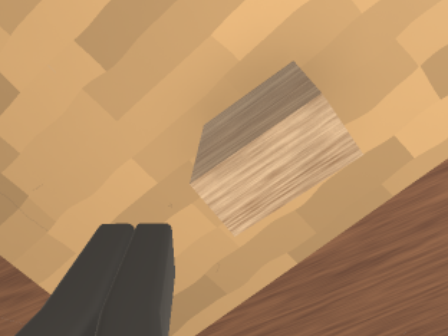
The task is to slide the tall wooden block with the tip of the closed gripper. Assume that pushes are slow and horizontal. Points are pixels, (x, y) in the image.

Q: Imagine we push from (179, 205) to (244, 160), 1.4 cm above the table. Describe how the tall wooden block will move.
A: It slides, and turns counterclockwise by about 25° (seen from above).
